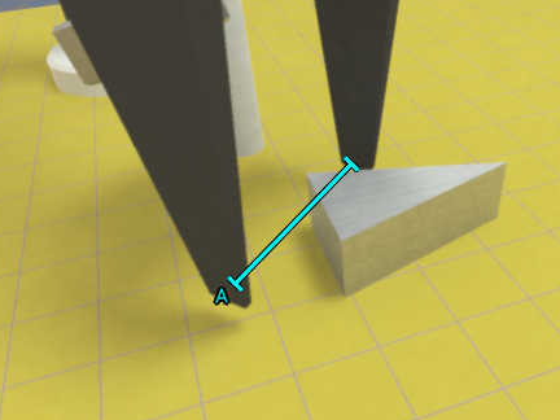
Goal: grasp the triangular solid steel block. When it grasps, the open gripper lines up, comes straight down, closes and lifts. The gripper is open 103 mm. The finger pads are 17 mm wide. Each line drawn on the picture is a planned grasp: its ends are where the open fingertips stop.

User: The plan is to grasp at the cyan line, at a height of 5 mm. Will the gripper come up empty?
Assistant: Yes.
